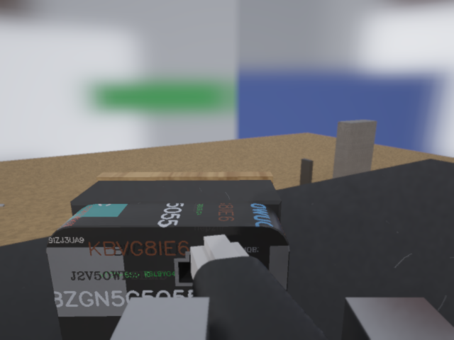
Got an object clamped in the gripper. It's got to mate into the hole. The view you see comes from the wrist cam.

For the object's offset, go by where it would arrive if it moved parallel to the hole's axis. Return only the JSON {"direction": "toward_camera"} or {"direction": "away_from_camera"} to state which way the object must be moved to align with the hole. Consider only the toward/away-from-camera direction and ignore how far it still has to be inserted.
{"direction": "away_from_camera"}
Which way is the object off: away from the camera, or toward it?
toward
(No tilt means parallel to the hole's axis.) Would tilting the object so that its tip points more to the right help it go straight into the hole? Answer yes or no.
yes
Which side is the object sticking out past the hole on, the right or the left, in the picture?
right
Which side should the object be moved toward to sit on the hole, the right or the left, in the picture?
left
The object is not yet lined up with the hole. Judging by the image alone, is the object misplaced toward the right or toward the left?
Toward the right
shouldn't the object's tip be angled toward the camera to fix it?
yes
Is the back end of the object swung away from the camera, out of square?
No
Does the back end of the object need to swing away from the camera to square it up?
Yes
